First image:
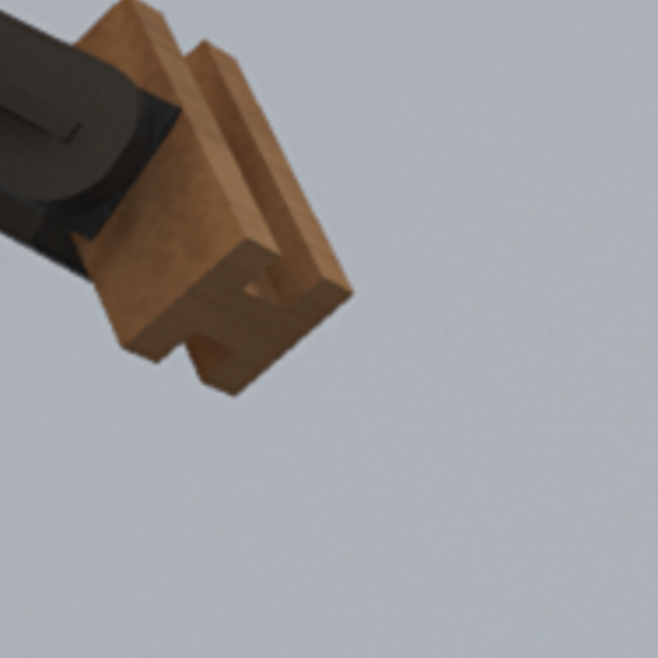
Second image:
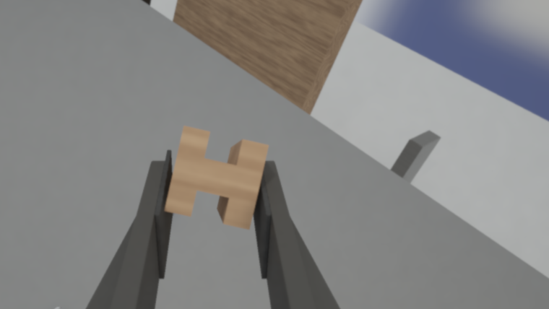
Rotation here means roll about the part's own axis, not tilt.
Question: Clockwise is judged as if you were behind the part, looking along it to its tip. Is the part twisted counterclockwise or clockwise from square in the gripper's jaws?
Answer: Clockwise
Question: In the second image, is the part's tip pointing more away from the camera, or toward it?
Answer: Away
